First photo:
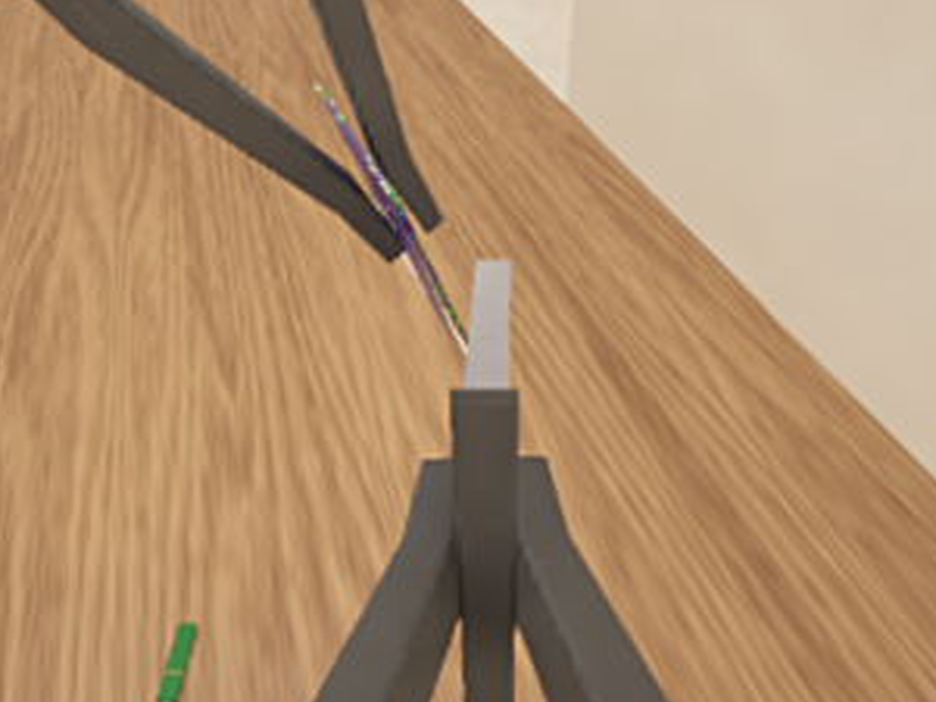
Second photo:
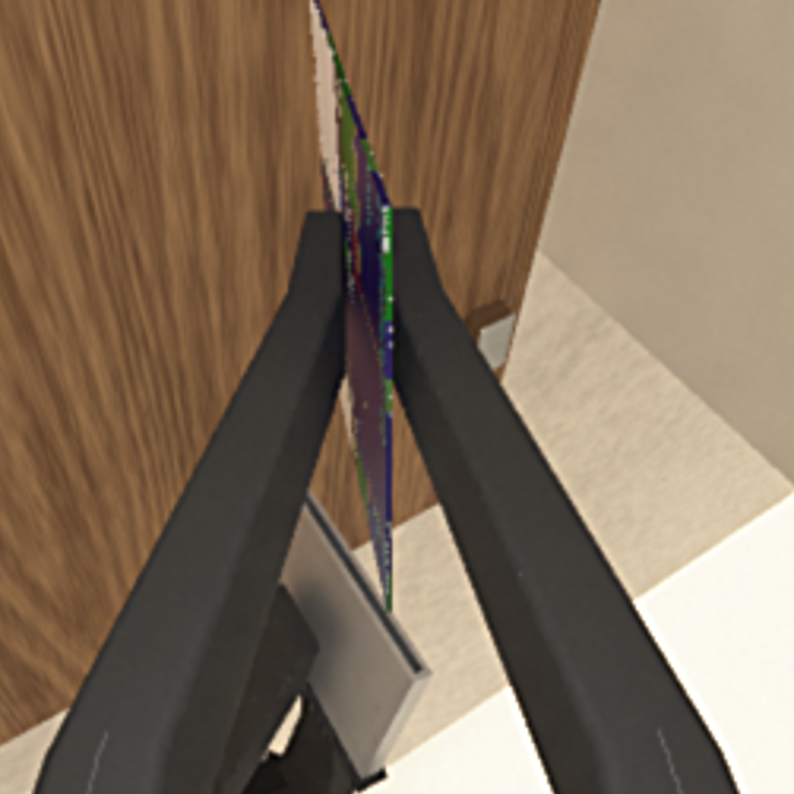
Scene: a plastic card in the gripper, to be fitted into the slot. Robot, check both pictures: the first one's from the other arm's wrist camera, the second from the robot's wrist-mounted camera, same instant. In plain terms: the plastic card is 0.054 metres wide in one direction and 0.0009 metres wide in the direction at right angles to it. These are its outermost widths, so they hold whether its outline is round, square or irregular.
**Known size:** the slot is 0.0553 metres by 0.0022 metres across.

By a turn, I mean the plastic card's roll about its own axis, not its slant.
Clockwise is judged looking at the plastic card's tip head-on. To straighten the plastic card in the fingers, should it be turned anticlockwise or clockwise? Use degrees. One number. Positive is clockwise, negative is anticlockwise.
-10

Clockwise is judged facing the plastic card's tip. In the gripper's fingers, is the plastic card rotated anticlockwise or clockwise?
clockwise

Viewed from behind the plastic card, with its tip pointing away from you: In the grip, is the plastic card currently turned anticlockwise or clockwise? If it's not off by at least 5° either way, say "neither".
anticlockwise

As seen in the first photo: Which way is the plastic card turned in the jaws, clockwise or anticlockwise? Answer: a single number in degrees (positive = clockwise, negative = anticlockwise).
10
